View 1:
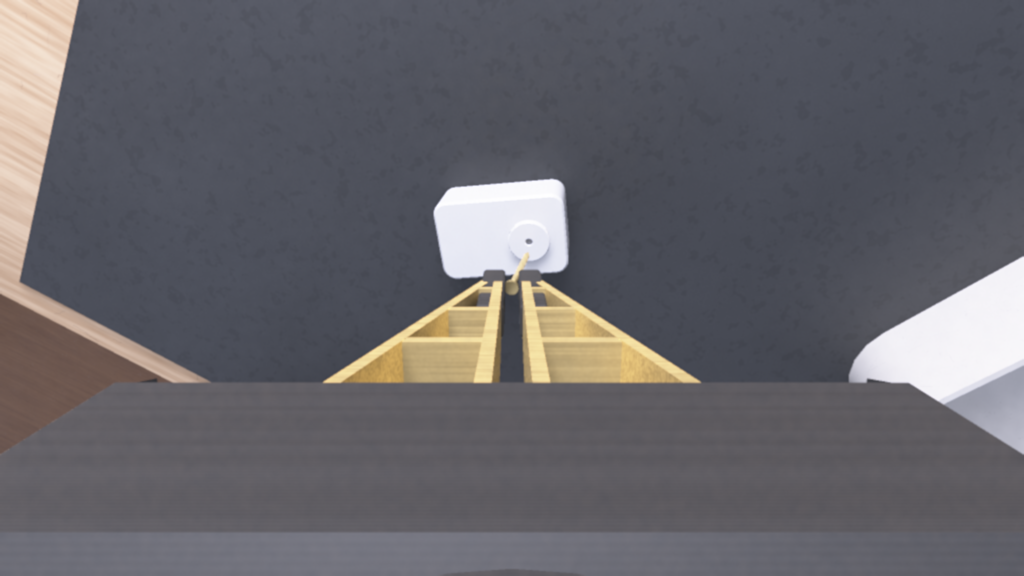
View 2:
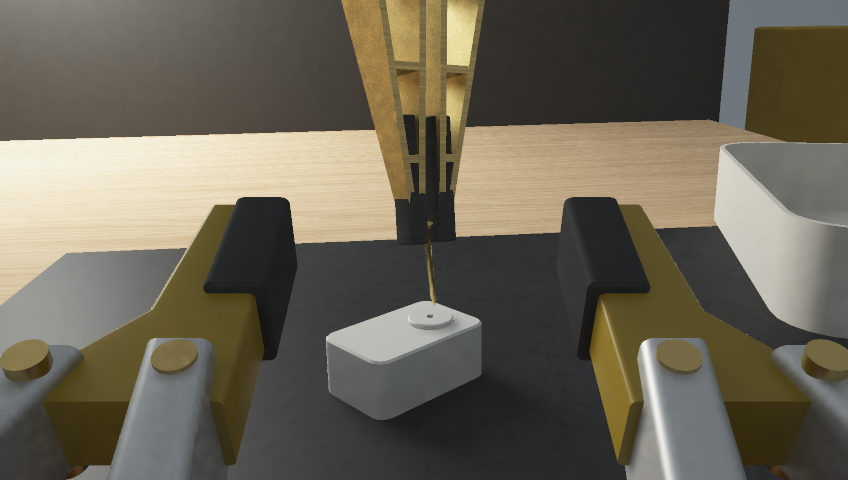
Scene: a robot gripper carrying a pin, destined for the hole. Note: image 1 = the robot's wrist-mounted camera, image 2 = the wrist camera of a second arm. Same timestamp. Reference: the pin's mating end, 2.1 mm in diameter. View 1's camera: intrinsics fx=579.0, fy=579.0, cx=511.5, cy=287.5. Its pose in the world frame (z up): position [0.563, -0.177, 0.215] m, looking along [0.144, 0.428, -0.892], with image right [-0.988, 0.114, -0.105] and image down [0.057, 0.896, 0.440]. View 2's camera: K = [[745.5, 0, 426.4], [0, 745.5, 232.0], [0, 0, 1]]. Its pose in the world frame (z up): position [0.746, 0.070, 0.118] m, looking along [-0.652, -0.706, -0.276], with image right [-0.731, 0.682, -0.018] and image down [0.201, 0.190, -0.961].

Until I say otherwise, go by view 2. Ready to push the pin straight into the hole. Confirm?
No. Tilt the pin's tail end 5° to the right and 4° further from the camera, pivoting on its leading end. Move the pin 1.4 mm to the left and 1.6 mm further from the camera. Then push it straight in.
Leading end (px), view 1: (528, 252)
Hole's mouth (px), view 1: (528, 242)
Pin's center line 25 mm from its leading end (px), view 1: (513, 282)
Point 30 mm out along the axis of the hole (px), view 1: (521, 277)
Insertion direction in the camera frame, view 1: [0.11, -0.44, 0.89]
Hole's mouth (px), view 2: (430, 316)
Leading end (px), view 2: (434, 305)
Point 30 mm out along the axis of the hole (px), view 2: (428, 230)
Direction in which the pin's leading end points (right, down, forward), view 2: [0.10, 0.94, 0.34]
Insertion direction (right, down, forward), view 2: [0.02, 0.96, 0.28]
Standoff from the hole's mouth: 4.3 mm
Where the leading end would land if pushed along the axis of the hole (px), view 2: (434, 317)
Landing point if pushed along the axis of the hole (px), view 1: (529, 247)
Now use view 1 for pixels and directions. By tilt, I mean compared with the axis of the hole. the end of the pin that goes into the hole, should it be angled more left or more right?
left
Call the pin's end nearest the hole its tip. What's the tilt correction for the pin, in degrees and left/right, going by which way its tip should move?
6° left
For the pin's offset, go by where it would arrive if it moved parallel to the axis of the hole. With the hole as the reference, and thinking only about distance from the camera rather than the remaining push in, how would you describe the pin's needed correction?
Closer to the camera
